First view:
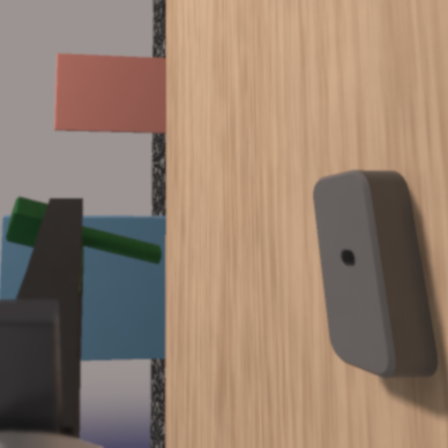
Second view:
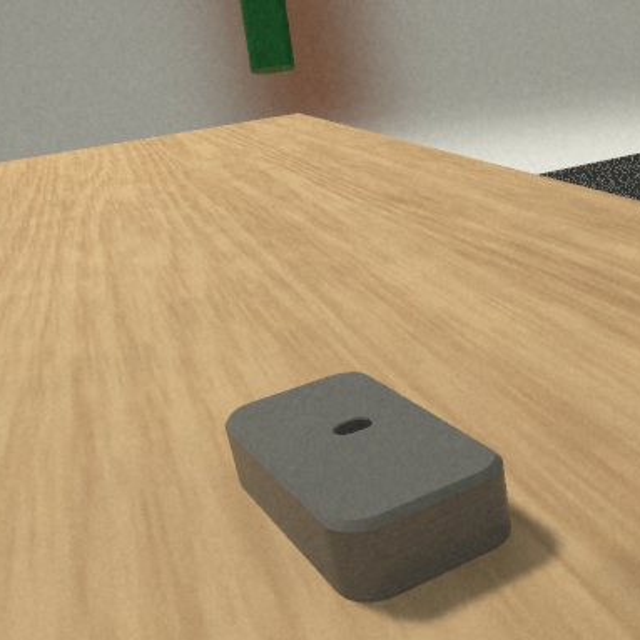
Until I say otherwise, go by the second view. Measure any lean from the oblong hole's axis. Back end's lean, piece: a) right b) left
a
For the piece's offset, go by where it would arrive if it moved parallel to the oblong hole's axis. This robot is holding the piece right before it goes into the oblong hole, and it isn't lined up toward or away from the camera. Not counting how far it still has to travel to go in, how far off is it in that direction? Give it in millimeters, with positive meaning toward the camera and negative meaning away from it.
-1.3 mm
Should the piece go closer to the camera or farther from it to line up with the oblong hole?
Closer
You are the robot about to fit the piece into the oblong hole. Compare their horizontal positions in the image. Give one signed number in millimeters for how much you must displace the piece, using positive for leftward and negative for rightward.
-1.7 mm
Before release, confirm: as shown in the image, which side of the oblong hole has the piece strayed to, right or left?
Left
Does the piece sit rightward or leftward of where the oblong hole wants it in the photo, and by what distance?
Leftward, 1.7 mm
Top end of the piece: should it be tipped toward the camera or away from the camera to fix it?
toward
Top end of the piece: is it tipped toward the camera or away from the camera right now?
away
